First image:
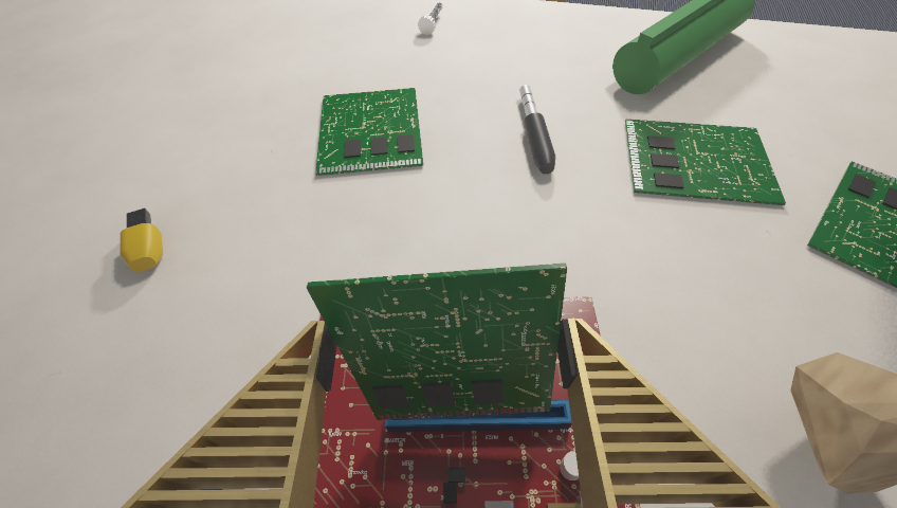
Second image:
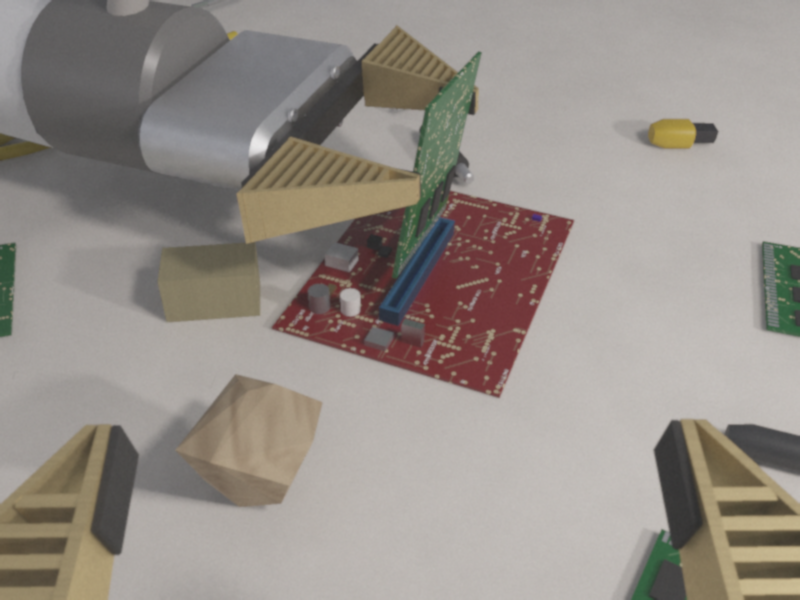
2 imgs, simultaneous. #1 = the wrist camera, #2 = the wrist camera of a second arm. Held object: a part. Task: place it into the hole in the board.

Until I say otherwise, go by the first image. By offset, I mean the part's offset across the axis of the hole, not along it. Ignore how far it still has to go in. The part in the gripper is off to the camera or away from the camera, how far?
To the camera, 2.2 mm.
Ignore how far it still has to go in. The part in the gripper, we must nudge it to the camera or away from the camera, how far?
Away from the camera, 2.2 mm.
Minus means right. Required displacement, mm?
-5.1 mm
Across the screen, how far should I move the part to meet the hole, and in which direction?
5.1 mm to the right
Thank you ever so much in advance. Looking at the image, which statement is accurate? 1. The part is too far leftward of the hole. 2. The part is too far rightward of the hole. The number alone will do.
1
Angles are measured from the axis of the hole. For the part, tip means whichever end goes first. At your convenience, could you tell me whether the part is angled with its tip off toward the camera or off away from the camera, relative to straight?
Toward
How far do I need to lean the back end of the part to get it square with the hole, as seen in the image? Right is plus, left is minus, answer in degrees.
5°
